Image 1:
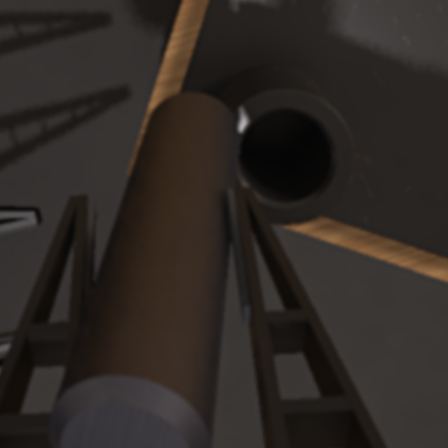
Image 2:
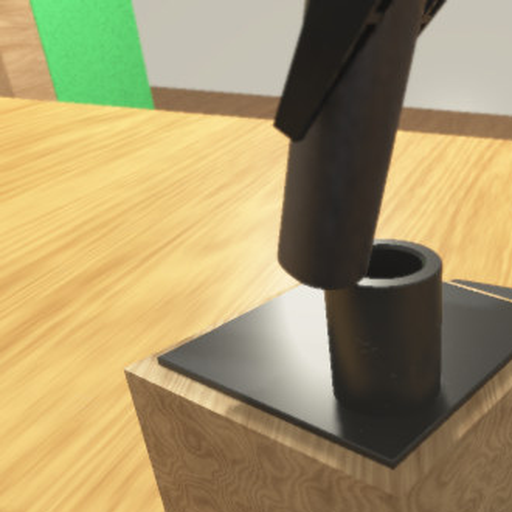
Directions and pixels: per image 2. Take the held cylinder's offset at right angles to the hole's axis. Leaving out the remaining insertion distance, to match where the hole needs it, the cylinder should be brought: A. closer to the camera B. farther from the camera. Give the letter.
B

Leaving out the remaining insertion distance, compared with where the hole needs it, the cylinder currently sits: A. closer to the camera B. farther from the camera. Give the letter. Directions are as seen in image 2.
A

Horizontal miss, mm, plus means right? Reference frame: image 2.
-14.0 mm

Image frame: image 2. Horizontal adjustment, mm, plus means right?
14.0 mm

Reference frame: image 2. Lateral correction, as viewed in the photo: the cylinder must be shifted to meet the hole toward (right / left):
Right

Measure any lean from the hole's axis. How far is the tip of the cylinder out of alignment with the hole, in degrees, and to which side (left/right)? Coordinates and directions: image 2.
12 degrees, left

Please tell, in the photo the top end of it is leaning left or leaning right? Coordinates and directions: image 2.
right

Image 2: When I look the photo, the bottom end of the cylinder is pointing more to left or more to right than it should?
left

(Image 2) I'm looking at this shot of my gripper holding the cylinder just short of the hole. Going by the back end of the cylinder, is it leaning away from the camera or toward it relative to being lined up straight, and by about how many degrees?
Toward the camera, 10°

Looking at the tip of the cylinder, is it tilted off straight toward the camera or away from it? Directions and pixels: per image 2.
Away
